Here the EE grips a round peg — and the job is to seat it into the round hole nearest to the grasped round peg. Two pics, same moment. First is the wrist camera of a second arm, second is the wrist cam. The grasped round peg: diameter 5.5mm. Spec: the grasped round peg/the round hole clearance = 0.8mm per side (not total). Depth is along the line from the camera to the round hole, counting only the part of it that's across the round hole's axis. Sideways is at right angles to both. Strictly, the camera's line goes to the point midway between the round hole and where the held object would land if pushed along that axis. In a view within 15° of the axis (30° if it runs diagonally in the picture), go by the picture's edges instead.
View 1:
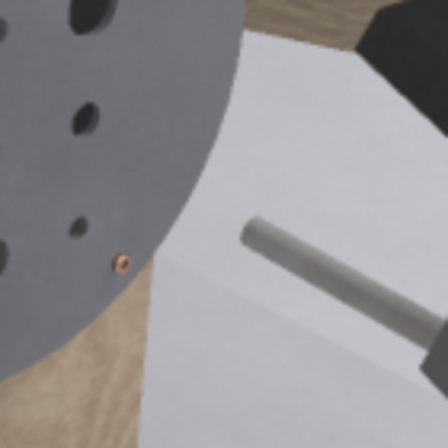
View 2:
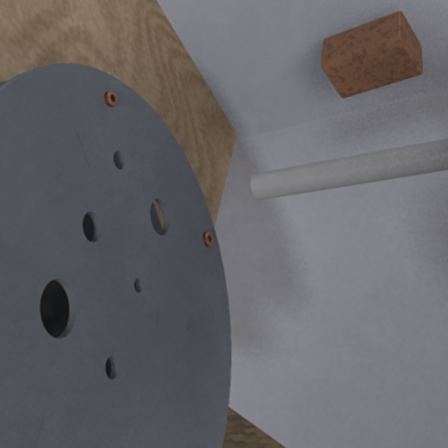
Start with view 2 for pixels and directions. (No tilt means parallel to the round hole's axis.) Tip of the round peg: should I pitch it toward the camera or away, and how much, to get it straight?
Away, 2°
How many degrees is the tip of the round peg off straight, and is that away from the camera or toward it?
2°, toward the camera
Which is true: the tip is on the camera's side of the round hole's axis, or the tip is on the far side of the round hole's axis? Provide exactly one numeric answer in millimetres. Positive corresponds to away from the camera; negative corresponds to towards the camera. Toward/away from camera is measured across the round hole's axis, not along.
4
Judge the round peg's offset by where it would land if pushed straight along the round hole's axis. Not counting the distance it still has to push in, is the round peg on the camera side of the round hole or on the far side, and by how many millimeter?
On the far side, 4 mm.
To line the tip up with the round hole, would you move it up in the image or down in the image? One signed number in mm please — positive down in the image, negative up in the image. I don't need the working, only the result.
3
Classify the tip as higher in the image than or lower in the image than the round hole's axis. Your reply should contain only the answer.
Higher
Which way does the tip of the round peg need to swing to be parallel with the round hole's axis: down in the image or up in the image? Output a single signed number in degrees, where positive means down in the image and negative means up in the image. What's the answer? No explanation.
-1
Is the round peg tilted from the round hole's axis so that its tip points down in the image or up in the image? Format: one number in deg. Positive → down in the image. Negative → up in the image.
1
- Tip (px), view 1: [251, 231]
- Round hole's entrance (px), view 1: [85, 120]
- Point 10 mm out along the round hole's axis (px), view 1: [124, 139]
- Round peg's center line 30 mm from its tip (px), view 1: [401, 315]
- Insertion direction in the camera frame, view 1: [-0.62, -0.31, 0.72]
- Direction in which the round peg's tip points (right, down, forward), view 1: [-0.61, -0.34, 0.71]
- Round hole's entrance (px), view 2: [91, 226]
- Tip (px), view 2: [256, 187]
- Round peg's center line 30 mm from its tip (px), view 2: [412, 160]
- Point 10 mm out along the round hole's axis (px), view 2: [126, 222]
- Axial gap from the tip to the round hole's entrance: 41 mm
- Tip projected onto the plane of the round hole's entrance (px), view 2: [98, 211]
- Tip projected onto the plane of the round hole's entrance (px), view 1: [83, 144]
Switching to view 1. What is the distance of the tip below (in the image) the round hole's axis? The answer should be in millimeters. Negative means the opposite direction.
4
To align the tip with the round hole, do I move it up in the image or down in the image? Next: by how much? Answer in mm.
Up, 4 mm
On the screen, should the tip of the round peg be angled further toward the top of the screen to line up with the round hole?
No
